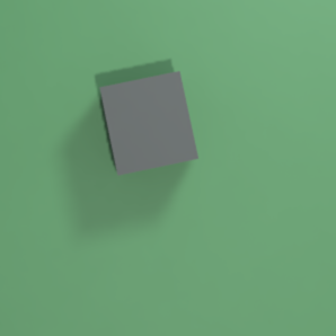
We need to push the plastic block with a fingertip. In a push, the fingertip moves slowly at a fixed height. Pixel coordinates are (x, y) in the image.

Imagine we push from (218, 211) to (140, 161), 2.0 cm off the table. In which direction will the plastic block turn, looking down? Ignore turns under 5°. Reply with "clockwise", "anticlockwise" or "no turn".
clockwise
